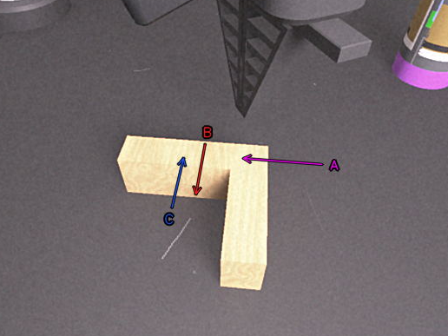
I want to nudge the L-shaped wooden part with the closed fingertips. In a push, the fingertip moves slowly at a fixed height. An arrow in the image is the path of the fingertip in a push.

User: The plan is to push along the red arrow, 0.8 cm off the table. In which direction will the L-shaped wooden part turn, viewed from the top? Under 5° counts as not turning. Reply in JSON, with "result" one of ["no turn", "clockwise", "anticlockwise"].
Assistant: {"result": "anticlockwise"}
